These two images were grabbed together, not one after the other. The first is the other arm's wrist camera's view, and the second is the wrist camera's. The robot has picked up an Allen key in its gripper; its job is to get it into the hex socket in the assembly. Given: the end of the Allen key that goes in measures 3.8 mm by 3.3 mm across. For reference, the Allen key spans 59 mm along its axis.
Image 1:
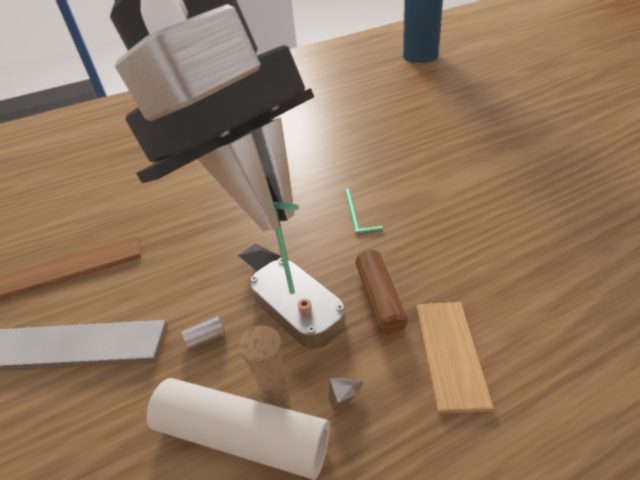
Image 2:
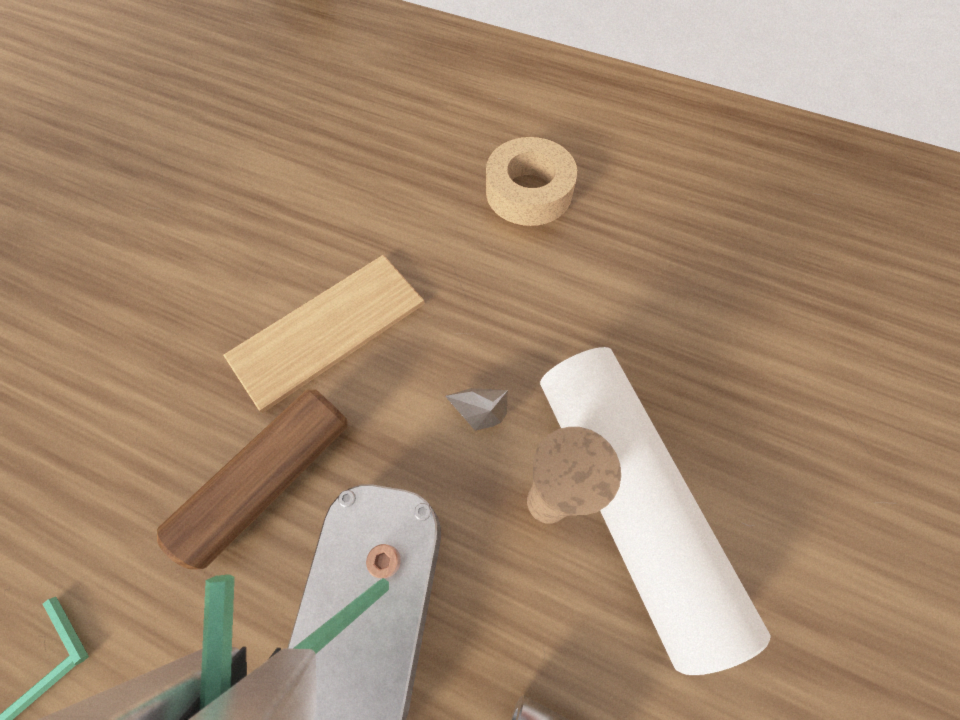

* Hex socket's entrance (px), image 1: (304, 303)
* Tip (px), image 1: (292, 293)
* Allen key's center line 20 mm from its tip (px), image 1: (285, 263)
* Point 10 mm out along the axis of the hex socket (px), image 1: (302, 292)
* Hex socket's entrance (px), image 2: (381, 560)
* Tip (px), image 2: (383, 585)
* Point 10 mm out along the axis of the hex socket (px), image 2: (374, 559)
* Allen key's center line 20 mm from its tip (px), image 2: (345, 617)
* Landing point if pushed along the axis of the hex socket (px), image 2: (389, 584)
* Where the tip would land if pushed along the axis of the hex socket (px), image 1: (294, 301)
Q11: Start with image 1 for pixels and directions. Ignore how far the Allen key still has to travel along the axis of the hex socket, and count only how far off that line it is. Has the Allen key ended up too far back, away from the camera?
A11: Yes
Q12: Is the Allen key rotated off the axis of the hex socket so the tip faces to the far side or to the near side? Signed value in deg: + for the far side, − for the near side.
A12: -21
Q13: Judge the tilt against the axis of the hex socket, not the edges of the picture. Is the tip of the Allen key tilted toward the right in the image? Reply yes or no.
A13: yes
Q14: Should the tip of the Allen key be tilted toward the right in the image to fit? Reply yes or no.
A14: no
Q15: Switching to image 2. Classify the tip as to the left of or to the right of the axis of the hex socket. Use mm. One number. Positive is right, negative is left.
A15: 2.6
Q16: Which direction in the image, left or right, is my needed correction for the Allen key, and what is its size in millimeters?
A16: Left, 2.6 mm
